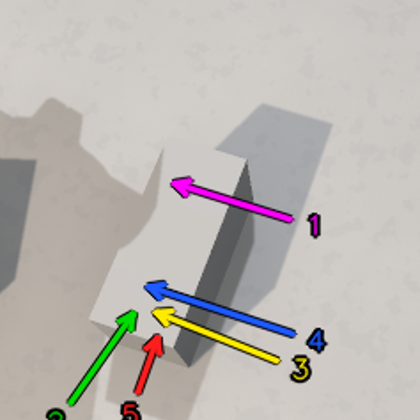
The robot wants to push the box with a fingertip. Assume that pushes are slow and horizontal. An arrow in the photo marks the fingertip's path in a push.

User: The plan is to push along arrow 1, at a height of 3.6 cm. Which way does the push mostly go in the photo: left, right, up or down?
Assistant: left

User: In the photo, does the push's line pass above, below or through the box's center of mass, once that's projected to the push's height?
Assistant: Above it

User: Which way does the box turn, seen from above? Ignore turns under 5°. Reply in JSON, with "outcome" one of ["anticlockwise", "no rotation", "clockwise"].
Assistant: {"outcome": "anticlockwise"}
